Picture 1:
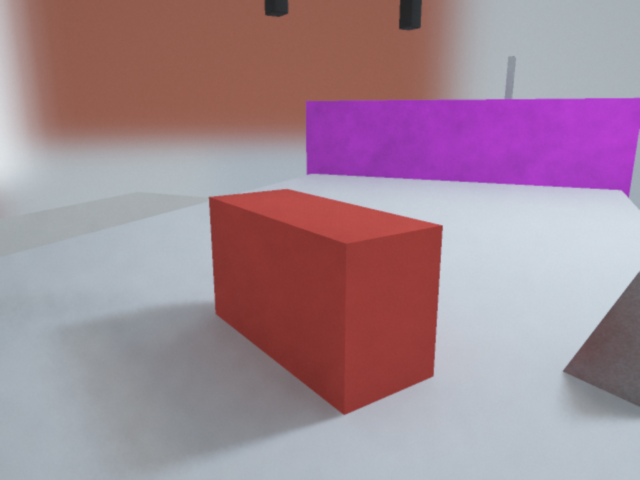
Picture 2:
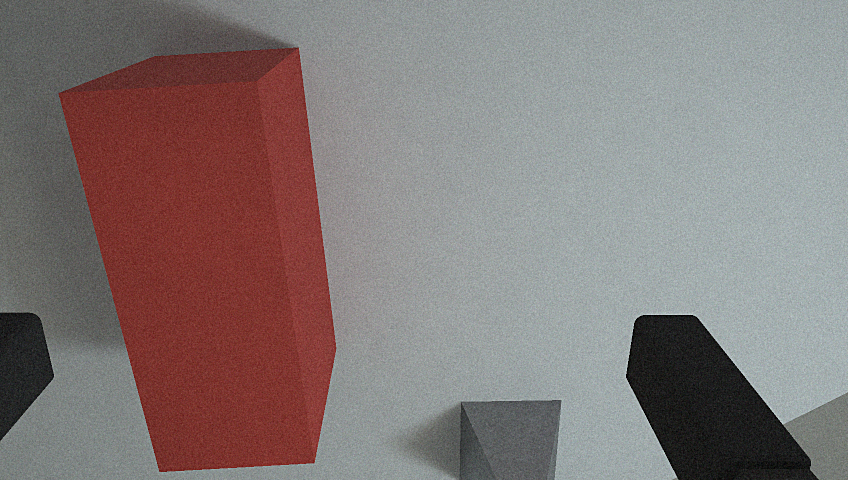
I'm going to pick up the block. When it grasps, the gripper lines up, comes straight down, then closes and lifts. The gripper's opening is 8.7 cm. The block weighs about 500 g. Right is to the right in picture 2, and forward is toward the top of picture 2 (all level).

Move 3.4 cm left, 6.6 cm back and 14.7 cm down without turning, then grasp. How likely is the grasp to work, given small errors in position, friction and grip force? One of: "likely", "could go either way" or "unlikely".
unlikely

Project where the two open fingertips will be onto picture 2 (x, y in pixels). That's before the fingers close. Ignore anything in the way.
(186, 290) and (410, 291)

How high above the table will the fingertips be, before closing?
3.0 cm

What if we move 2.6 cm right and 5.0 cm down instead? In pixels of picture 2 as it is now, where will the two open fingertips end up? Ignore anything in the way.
(283, 222) and (677, 225)

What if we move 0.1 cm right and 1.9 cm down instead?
(110, 289) and (604, 291)

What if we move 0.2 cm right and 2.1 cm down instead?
(120, 284) and (608, 286)
